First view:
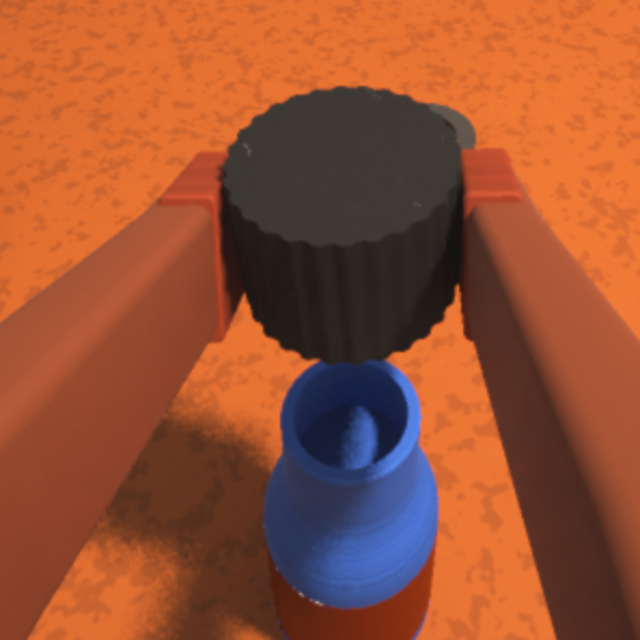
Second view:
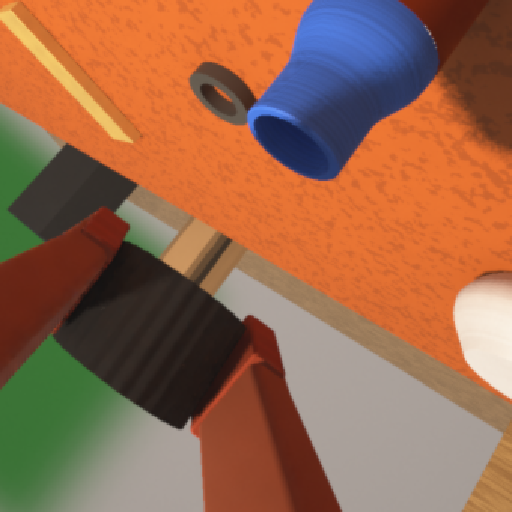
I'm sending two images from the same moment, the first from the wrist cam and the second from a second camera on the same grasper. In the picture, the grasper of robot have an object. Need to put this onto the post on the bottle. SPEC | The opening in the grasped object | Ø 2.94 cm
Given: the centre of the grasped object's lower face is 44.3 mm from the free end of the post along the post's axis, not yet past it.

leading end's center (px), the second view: (182, 285)
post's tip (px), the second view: (290, 146)
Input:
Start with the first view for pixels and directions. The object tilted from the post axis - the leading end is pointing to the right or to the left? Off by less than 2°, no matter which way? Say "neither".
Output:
right
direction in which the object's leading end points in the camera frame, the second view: [0.56, -0.79, 0.25]
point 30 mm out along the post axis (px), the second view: (219, 238)
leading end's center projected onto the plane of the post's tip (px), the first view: (353, 426)
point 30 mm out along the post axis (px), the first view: (349, 313)
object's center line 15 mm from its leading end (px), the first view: (347, 205)
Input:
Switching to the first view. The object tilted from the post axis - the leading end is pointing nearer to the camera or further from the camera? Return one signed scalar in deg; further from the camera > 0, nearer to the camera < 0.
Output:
0
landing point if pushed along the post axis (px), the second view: (292, 141)
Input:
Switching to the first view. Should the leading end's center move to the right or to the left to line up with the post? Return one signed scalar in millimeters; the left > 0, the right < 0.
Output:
+0.6
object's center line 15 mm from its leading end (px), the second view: (144, 341)
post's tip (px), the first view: (350, 412)
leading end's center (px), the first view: (352, 272)
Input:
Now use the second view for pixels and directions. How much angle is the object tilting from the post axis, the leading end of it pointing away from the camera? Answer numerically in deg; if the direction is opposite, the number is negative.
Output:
-1
